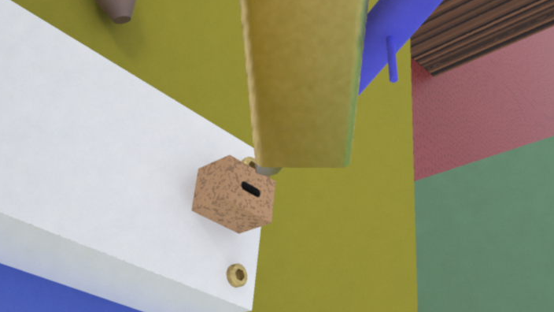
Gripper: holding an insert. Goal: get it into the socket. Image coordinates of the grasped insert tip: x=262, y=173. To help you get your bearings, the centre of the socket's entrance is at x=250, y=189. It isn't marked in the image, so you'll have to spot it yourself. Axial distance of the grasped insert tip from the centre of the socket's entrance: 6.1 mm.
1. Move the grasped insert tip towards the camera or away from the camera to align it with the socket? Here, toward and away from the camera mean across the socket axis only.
away

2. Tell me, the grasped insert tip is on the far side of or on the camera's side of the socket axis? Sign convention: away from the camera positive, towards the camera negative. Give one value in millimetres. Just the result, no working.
-2.2

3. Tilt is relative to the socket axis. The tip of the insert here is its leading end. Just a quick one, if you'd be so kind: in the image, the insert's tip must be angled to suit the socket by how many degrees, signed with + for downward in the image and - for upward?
-17°

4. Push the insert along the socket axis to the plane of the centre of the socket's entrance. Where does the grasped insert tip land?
x=239, y=182

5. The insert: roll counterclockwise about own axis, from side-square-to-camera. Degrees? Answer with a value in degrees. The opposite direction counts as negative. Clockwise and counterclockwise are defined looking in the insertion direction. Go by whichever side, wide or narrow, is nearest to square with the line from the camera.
31

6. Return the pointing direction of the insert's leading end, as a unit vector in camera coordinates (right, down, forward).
[-0.47, 0.47, 0.75]

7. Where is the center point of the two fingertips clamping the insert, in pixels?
x=303, y=137

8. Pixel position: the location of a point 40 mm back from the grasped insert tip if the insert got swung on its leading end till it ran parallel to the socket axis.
x=453, y=96

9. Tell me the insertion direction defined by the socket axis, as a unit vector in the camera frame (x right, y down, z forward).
[-0.75, 0.26, 0.61]

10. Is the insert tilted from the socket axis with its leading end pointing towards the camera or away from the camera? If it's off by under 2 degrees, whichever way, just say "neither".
away

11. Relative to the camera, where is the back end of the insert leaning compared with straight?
Toward the camera

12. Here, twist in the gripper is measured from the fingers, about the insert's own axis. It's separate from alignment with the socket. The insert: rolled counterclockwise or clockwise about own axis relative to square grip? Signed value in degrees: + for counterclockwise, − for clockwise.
0
